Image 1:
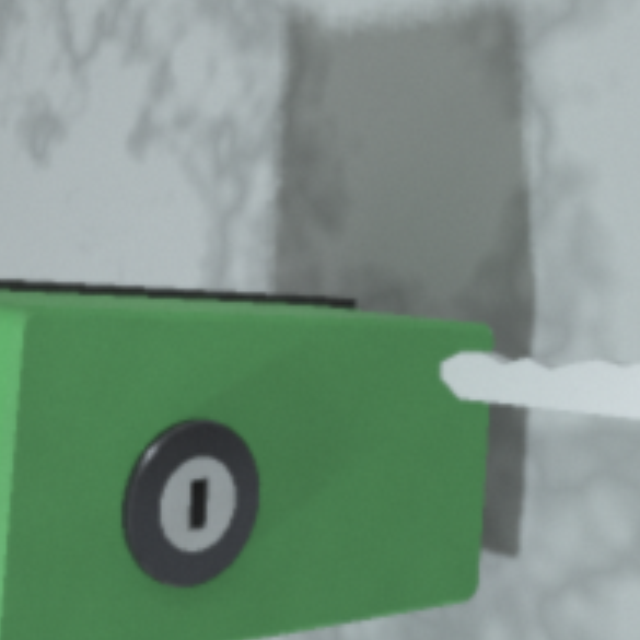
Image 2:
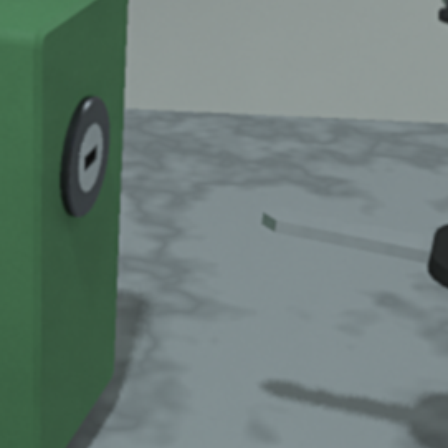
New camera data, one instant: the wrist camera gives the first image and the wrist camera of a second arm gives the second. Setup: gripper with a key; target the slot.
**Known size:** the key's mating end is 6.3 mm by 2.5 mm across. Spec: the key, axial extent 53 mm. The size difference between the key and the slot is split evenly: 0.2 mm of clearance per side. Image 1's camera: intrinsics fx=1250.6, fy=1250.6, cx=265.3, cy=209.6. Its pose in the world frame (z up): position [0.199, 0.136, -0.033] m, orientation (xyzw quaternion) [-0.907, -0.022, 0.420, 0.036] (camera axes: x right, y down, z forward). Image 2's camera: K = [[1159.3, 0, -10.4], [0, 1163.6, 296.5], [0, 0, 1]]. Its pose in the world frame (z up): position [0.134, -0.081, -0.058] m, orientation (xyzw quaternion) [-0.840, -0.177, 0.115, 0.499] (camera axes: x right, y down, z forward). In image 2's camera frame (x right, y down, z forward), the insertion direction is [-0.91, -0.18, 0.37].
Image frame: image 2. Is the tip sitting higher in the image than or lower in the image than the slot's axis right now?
Lower

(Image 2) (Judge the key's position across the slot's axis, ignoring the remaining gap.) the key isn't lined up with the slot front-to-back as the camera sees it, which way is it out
back, away from the camera

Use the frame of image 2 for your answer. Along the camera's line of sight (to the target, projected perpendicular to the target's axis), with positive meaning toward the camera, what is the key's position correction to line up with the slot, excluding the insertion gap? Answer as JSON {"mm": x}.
{"mm": 25.0}

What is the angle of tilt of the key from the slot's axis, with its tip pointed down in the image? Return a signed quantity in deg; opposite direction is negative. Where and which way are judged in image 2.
-3

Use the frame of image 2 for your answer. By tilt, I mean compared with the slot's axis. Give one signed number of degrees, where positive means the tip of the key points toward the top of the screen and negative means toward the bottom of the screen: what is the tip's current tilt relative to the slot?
3

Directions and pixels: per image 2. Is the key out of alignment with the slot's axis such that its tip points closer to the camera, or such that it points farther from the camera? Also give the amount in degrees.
Closer, 3°

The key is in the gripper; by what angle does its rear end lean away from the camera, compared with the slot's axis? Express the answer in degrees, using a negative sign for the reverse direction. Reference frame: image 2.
3

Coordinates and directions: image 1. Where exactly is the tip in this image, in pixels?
[447, 370]

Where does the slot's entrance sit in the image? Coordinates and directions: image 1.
[198, 503]

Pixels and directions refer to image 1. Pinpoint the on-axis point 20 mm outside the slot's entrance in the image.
[299, 535]

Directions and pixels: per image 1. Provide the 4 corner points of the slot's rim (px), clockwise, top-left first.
[191, 478], [209, 477], [205, 528], [187, 530]

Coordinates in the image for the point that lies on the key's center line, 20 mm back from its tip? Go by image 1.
[590, 383]

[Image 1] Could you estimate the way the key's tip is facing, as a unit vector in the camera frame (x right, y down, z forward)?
[-0.69, 0.02, 0.72]

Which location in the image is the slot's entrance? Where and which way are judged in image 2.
[90, 157]

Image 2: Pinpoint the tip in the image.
[263, 215]

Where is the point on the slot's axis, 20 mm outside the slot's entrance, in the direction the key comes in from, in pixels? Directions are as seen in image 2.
[198, 173]

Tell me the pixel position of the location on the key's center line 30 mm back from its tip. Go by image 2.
[425, 248]

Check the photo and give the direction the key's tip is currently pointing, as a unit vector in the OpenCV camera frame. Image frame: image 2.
[-0.92, -0.22, 0.31]

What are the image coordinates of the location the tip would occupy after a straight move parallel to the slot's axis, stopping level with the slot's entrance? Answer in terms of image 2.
[124, 194]

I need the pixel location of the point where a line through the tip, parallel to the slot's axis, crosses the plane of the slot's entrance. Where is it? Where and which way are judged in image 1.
[295, 348]
